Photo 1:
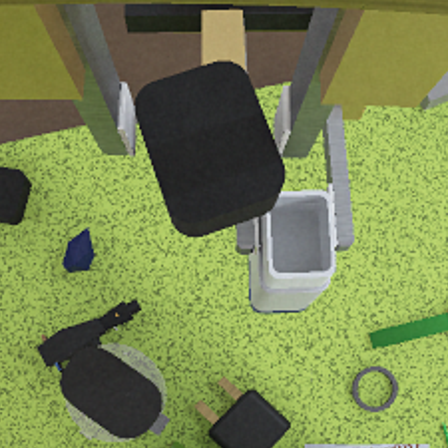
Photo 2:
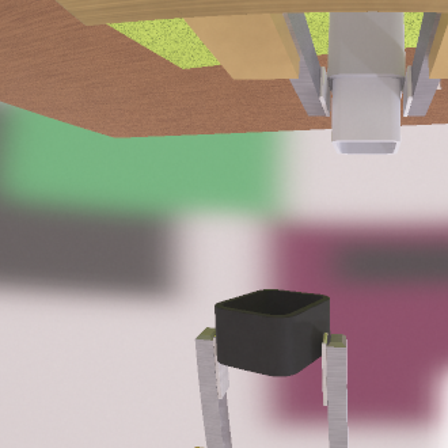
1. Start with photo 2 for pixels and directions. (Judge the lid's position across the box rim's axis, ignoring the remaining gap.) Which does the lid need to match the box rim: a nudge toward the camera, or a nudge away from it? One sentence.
It needs a nudge away from the camera.

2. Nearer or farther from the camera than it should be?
nearer

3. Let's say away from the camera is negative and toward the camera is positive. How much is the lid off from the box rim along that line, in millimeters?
+3.8 mm

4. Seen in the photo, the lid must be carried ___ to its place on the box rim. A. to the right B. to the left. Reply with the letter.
A

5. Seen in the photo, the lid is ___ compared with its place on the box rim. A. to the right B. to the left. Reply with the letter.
B

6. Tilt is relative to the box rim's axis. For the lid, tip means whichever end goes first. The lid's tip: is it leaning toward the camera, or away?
toward

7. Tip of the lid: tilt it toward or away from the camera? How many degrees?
Away, 3°
